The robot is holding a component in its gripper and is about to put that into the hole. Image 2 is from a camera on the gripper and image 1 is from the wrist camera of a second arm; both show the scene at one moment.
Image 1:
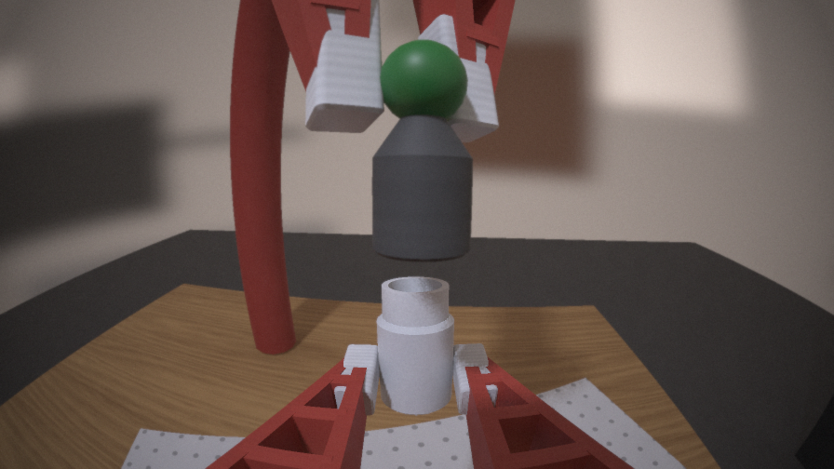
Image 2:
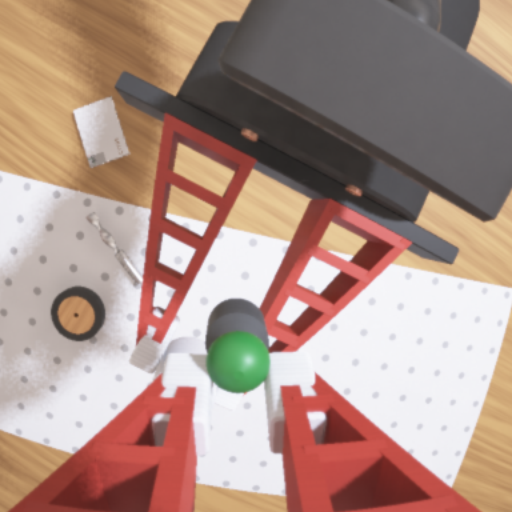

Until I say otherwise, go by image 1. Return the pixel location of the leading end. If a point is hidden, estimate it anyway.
(421, 250)

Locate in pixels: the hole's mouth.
(415, 284)

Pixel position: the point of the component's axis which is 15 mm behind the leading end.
(422, 135)

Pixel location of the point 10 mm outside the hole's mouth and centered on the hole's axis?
(414, 244)

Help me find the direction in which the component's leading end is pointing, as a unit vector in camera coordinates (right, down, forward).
[-0.01, 0.99, 0.17]

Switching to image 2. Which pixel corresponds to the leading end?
(236, 324)

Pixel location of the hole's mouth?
(178, 412)

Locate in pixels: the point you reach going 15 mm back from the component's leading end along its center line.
(237, 348)

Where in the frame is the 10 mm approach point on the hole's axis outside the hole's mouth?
(174, 431)

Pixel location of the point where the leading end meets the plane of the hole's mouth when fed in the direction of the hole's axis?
(236, 303)

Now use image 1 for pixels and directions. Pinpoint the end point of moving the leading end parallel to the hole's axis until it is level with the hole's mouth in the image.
(421, 350)

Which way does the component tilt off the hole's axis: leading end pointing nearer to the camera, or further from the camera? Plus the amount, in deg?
3 deg further

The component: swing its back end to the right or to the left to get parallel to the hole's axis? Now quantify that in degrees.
1 deg left

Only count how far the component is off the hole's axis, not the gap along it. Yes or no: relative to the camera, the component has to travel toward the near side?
No

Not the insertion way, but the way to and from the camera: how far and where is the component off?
36 mm too close to the camera

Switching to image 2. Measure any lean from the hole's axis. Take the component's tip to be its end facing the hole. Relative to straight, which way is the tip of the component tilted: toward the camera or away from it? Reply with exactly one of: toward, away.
away

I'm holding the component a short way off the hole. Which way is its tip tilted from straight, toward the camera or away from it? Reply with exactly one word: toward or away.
away
